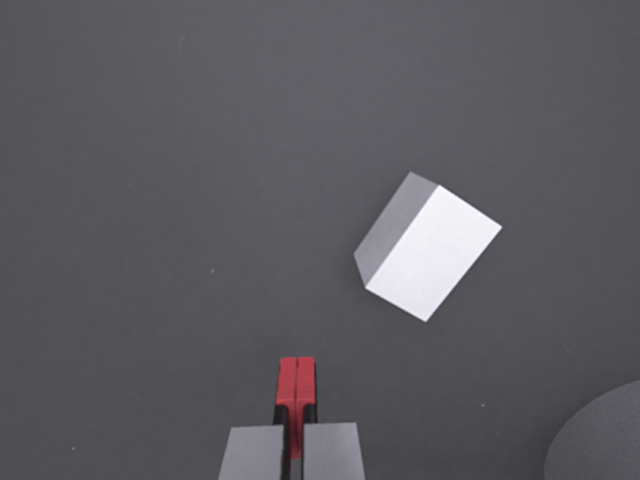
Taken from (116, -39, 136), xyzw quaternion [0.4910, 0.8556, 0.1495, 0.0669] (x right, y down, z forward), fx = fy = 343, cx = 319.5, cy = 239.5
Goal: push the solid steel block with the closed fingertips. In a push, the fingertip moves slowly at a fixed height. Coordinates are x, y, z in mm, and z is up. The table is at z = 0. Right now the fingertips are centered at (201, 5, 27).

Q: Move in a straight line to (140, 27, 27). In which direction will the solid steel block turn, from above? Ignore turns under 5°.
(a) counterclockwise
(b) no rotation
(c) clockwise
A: a
